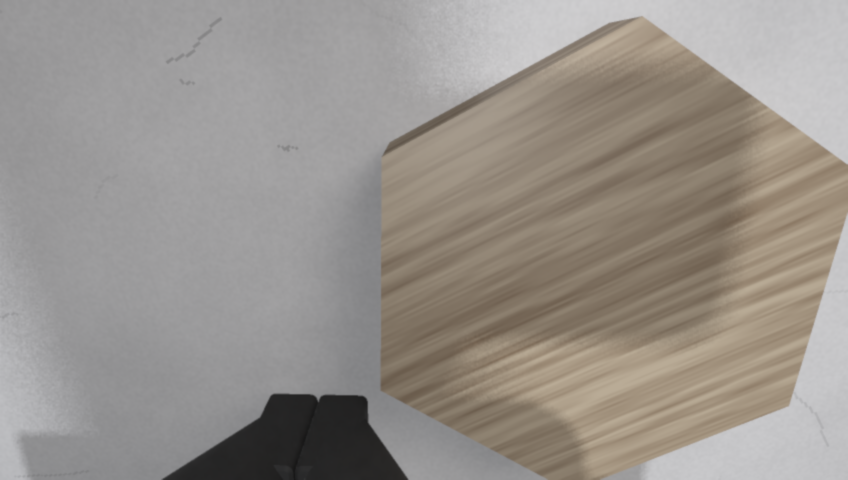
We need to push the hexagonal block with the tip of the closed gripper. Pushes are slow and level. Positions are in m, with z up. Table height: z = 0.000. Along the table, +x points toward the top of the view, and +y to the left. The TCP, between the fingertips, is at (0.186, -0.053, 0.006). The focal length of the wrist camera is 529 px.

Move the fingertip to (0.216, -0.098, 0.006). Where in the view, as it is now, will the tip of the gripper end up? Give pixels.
(601, 273)

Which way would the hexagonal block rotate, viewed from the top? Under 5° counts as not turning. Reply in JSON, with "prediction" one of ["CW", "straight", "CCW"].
{"prediction": "straight"}

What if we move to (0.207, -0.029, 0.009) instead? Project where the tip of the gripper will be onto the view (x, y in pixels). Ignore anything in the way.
(145, 337)
